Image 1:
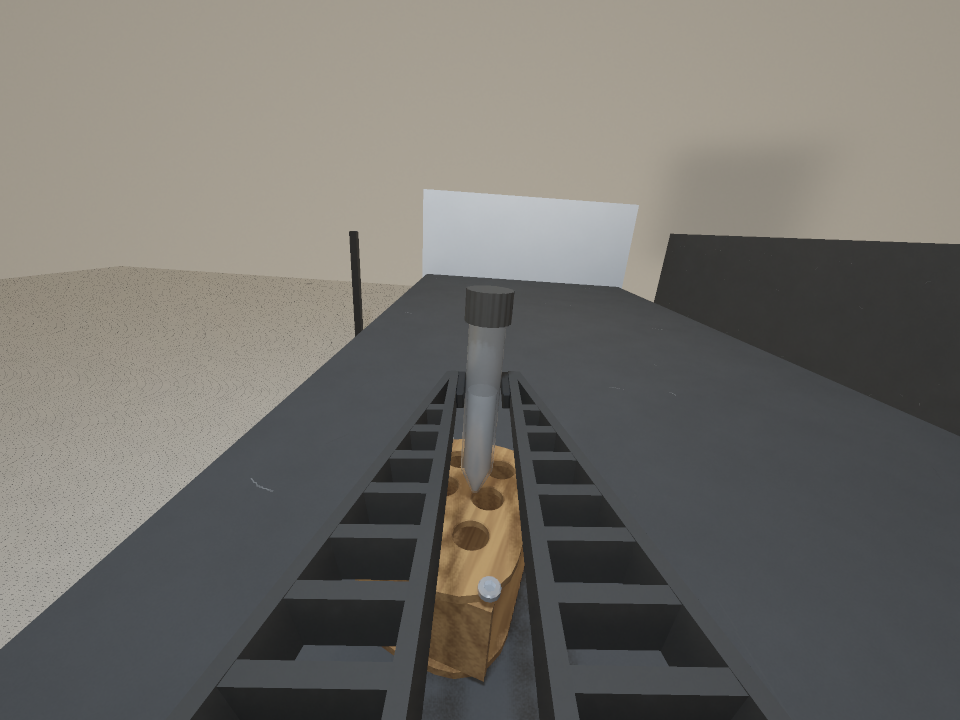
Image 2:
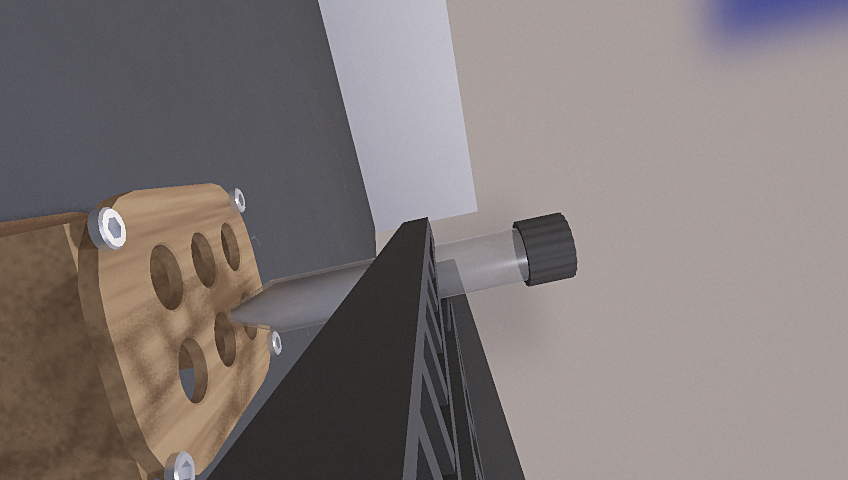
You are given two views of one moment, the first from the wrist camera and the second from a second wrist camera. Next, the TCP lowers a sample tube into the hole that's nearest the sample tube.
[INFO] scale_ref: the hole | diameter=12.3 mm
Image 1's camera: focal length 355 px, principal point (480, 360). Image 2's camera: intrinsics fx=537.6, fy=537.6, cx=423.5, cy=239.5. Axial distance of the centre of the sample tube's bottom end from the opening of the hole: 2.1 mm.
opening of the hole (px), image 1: (487, 497)
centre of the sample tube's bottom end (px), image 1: (474, 490)
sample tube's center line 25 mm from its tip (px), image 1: (479, 433)
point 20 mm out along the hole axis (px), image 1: (491, 453)
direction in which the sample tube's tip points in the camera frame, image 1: [-0.07, 0.93, 0.35]
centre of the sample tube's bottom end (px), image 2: (229, 316)
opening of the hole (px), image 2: (227, 338)
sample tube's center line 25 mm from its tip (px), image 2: (340, 292)
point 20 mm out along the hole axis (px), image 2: (314, 319)
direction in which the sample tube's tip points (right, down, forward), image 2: [-0.98, 0.21, -0.01]
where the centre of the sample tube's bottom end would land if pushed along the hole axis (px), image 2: (220, 318)
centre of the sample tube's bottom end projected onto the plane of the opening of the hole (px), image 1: (474, 494)

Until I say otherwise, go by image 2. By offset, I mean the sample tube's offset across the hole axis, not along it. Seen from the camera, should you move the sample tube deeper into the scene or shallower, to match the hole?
Deeper

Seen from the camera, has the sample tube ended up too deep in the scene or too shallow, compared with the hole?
Too shallow

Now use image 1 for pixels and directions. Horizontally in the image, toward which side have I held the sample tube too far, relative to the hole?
The left.

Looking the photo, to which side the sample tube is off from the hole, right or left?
Left
